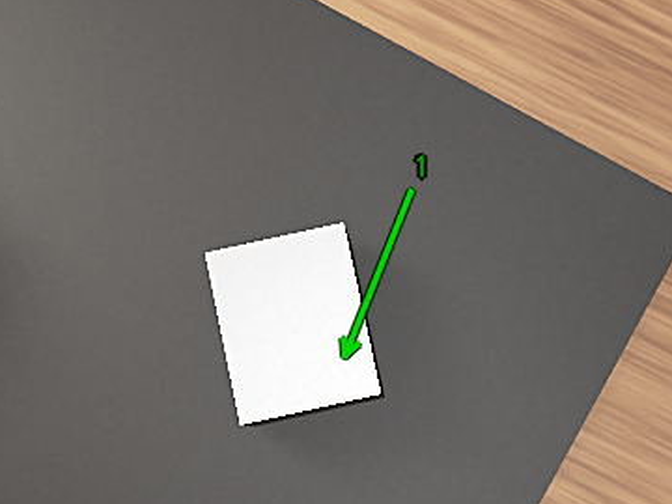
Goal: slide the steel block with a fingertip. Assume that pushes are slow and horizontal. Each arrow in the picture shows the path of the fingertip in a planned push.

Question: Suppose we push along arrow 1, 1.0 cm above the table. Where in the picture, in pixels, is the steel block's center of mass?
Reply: (298, 327)

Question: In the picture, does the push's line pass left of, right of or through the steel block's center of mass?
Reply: Right of it

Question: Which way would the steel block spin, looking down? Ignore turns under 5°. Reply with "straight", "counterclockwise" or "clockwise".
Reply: clockwise
